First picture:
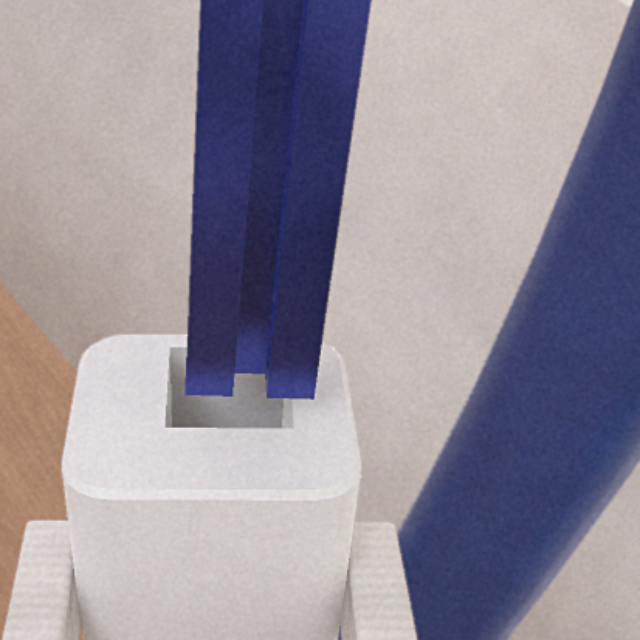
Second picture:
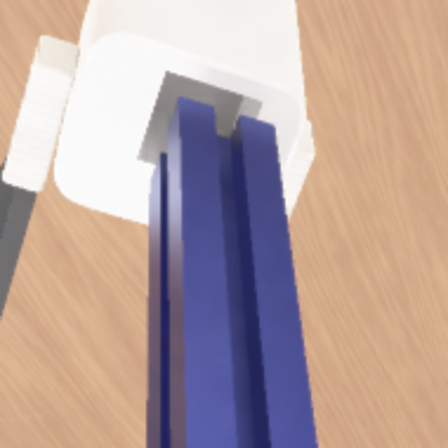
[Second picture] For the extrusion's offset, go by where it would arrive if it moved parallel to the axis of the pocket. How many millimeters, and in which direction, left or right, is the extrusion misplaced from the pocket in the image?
2.0 mm, right

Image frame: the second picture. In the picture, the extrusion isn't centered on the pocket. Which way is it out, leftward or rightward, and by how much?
Rightward, 2.0 mm

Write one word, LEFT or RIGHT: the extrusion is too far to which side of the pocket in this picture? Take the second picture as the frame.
RIGHT

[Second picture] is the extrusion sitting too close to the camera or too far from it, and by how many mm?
too far from the camera, 1.2 mm

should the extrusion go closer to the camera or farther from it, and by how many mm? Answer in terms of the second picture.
closer to the camera, 1.2 mm

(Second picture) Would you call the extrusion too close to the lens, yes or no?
No

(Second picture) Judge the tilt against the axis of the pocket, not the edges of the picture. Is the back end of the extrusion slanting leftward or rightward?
It slants rightward.

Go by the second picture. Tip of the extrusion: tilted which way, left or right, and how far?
2° to the left

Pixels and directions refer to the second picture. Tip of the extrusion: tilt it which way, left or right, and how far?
2° to the right
